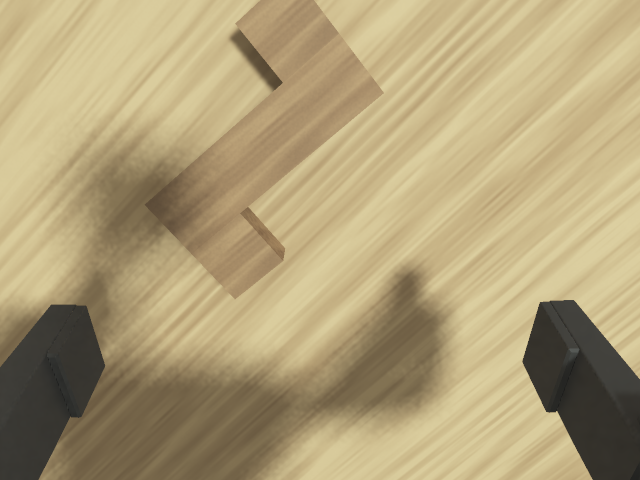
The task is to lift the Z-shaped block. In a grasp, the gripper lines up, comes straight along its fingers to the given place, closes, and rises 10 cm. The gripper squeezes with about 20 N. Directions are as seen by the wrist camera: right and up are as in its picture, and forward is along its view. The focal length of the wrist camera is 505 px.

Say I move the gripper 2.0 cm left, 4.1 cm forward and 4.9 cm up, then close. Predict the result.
It's held firmly, and lifts cleanly.

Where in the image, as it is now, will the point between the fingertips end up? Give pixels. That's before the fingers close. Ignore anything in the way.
(252, 148)

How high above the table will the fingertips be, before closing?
0.8 cm

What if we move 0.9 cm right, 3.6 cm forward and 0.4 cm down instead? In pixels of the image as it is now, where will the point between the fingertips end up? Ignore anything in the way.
(344, 326)

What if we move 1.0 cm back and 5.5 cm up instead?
(314, 74)

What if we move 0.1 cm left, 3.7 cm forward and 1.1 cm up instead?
(311, 274)

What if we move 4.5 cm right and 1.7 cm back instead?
(550, 350)
